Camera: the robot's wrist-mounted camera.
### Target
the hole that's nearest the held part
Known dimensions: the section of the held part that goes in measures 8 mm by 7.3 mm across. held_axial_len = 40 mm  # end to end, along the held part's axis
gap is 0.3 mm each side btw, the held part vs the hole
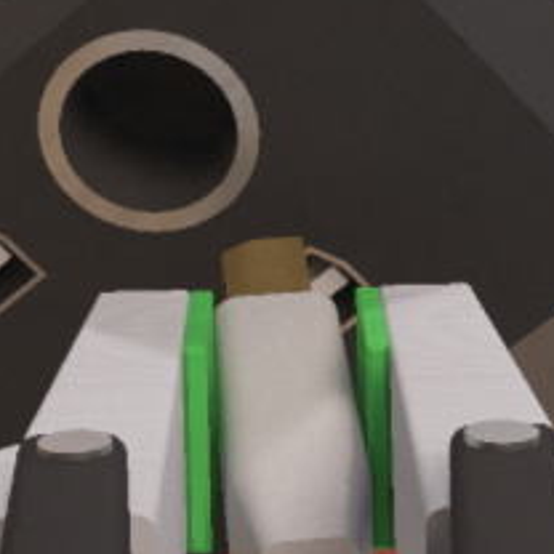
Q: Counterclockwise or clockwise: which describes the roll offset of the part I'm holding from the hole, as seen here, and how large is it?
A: Counterclockwise, 48°.

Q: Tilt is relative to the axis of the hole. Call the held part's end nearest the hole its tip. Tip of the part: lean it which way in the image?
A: Right

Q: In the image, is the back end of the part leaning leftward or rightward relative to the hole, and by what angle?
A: Rightward, 10°

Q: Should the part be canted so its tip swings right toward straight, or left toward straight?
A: Right

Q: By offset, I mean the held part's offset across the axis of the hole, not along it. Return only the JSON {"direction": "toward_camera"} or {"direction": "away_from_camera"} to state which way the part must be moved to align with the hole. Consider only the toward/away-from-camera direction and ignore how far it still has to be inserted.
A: {"direction": "away_from_camera"}

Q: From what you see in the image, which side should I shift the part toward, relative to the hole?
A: The right

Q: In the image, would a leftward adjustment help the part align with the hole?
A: No
